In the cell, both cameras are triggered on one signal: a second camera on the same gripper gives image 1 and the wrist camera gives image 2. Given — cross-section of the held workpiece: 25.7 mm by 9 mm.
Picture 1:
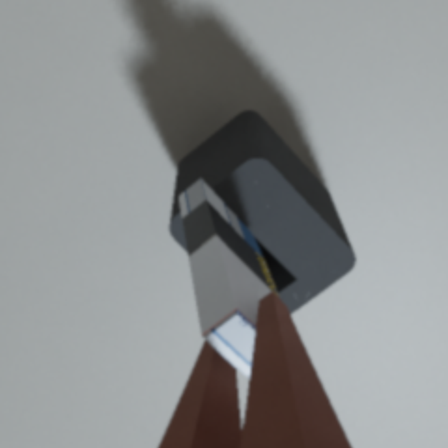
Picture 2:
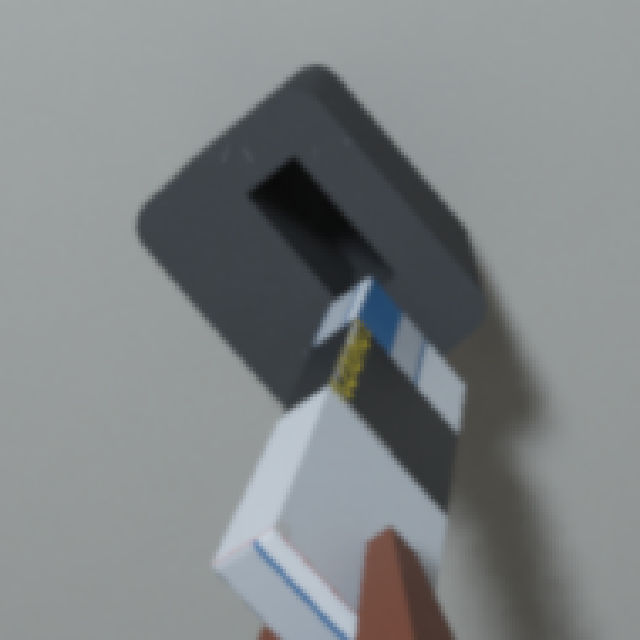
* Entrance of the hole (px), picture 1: (258, 262)
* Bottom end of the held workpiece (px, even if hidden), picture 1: (216, 215)
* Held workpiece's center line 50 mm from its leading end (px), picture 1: (236, 283)
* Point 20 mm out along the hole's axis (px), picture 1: (262, 293)
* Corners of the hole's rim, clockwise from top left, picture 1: (217, 245), (243, 225), (297, 279), (271, 298)
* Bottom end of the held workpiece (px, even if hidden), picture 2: (398, 344)
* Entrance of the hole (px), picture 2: (321, 235)
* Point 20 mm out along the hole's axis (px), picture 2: (313, 262)
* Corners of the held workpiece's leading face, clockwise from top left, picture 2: (336, 305), (371, 279), (460, 383), (424, 407)
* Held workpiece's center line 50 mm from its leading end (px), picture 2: (361, 476)
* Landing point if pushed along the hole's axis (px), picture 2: (398, 340)
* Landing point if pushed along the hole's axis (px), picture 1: (216, 212)
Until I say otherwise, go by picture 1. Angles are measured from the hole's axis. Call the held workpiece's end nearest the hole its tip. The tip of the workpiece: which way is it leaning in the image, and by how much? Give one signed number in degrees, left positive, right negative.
6°
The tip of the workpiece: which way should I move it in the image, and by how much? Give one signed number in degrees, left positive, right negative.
-6°
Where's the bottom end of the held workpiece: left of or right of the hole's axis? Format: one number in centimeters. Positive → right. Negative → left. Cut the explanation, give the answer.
-1.22
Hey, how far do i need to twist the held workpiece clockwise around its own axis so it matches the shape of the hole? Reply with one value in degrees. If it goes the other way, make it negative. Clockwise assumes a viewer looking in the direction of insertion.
-1
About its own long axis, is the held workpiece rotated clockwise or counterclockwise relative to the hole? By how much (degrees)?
Clockwise, 1°
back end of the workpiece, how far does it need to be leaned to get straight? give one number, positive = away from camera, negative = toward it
+4°
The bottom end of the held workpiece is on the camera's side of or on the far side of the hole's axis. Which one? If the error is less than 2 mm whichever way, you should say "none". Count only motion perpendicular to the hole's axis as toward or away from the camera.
Camera's side
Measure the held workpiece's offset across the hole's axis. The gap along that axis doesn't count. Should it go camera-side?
No.
